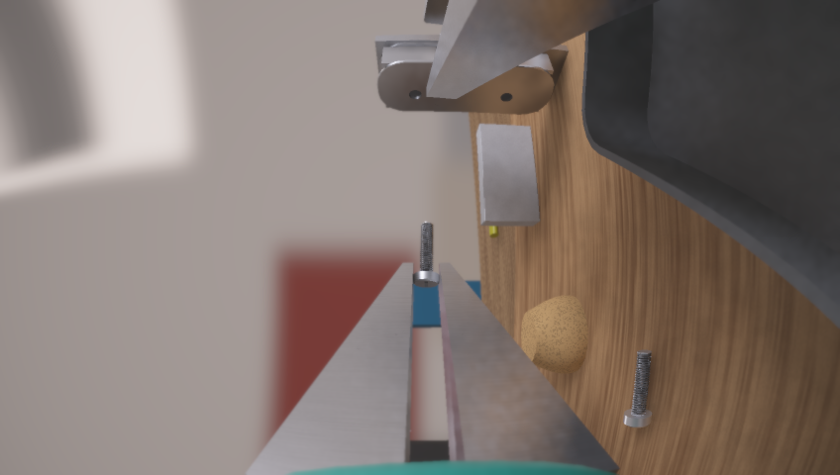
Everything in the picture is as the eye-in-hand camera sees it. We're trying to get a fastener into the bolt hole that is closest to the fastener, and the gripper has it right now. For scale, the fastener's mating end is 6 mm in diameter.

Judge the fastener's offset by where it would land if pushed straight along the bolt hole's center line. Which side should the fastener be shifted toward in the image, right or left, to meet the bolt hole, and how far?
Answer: Left, 6.0 mm

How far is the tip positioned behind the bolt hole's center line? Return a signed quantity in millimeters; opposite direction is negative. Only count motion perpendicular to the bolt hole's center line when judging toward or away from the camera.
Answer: 3.6

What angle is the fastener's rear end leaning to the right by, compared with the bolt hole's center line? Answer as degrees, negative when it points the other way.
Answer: -1

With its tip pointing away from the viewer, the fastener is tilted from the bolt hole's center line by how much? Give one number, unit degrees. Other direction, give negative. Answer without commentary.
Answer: 2
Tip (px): [427, 224]
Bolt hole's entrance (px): [415, 94]
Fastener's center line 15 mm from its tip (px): [426, 254]
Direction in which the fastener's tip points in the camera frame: [0.02, -0.91, 0.42]
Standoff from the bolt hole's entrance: 81.9 mm
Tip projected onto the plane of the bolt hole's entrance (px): [425, 98]
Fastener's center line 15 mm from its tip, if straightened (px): [427, 255]
